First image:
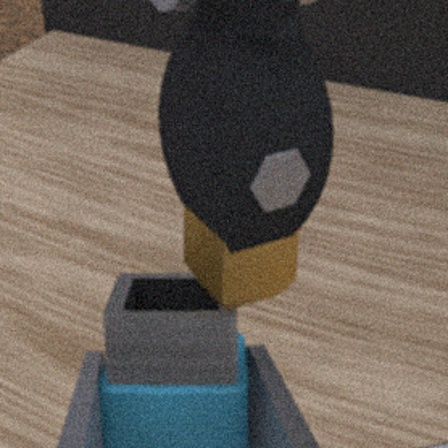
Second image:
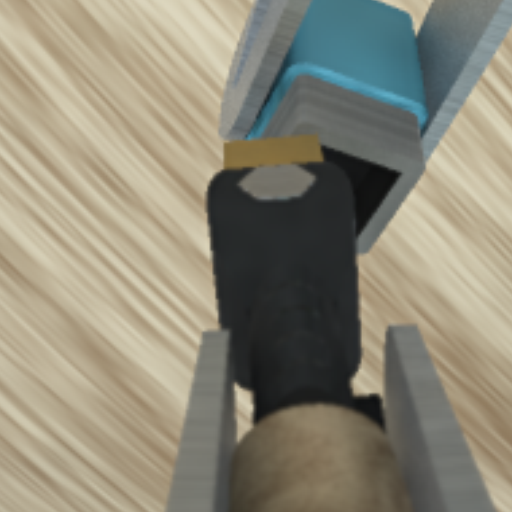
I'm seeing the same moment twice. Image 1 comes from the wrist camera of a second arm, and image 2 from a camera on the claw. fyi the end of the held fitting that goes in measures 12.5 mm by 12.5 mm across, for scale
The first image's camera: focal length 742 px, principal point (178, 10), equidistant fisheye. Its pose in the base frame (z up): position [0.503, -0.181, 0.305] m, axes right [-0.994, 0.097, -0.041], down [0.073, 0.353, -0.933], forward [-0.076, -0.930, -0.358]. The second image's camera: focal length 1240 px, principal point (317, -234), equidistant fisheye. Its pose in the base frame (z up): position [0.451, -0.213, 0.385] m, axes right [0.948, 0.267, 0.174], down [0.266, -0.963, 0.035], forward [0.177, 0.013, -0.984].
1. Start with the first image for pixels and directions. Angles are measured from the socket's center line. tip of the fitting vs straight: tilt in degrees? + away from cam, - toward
+13°
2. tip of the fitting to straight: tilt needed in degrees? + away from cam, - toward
-13°
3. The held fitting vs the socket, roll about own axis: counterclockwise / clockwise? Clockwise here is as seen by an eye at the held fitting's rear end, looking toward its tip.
Counterclockwise
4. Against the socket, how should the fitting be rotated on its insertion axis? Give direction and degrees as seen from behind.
Clockwise 28°
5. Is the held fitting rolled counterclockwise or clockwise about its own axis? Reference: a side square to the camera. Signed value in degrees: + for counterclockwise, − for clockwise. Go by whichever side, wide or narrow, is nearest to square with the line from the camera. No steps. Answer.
30
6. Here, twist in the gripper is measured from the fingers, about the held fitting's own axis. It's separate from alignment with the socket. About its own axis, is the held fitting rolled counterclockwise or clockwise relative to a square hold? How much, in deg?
Counterclockwise, 2°
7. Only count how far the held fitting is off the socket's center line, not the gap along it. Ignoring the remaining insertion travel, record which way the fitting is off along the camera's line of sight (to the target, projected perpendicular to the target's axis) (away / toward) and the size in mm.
Toward, 1.9 mm
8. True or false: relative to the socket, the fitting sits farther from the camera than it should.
False
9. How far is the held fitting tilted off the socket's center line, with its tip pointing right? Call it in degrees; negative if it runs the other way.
-1
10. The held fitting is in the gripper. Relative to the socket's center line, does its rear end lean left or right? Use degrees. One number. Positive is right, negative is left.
1
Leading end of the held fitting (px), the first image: (238, 288)
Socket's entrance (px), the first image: (173, 293)
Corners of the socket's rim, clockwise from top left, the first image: (133, 278), (219, 277), (218, 310), (122, 310)
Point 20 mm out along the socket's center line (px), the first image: (169, 170)
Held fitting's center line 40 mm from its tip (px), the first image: (243, 34)
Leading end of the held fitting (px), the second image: (272, 167)
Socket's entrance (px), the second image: (333, 191)
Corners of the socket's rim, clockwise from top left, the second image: (309, 140), (402, 172), (356, 239), (266, 210)
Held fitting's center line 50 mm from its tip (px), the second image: (302, 394)
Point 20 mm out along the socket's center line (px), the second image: (339, 293)
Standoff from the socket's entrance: 1.4 mm
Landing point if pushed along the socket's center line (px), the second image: (272, 161)
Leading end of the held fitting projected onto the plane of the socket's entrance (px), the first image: (238, 296)
